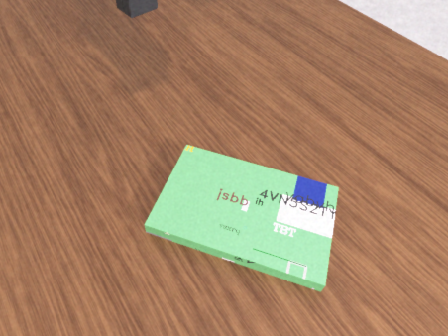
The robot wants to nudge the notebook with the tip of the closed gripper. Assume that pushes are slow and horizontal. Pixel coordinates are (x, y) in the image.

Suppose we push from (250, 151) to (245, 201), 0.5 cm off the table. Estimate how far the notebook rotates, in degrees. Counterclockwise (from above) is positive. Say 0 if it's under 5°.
0

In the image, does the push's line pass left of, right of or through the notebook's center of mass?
Through it

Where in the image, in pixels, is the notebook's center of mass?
(245, 209)

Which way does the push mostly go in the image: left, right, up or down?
down
